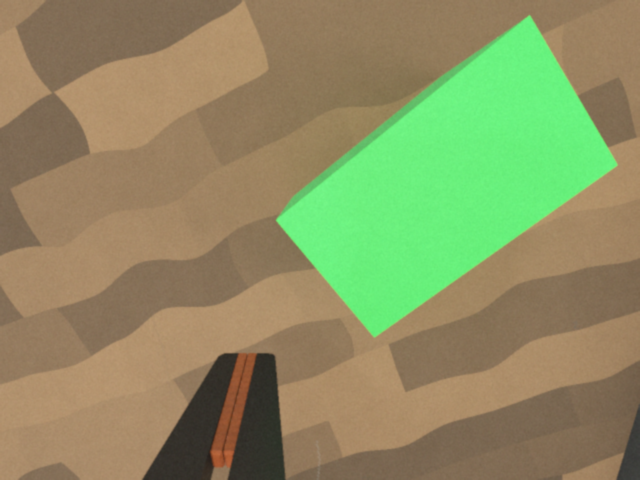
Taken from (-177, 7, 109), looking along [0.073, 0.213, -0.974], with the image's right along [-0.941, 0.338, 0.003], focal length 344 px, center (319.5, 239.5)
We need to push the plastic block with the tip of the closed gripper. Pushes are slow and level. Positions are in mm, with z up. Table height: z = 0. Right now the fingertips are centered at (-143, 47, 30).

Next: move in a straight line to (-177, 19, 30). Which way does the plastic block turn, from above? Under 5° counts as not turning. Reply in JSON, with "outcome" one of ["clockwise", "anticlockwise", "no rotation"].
{"outcome": "clockwise"}

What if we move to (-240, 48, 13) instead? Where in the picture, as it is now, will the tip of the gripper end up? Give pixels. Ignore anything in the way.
(576, 222)

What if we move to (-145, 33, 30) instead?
(232, 309)
